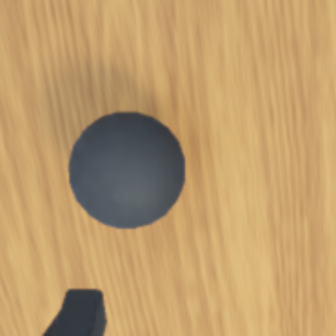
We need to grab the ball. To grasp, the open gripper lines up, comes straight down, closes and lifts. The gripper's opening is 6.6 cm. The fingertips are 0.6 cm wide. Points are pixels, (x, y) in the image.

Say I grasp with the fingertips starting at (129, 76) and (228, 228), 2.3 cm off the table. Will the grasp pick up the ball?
No.
